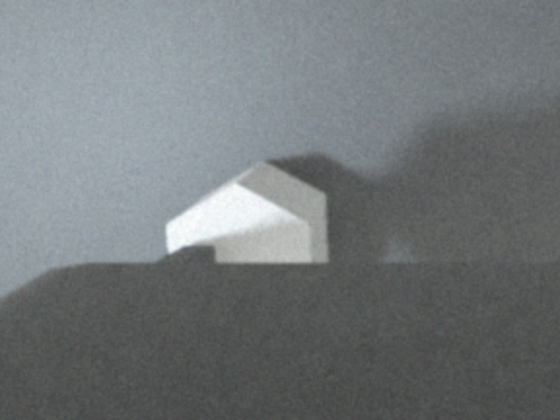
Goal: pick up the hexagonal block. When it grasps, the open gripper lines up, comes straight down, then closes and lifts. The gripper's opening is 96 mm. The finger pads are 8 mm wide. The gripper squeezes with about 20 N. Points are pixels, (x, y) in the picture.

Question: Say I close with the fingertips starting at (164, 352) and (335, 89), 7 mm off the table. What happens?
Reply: It's held firmly, and lifts cleanly.
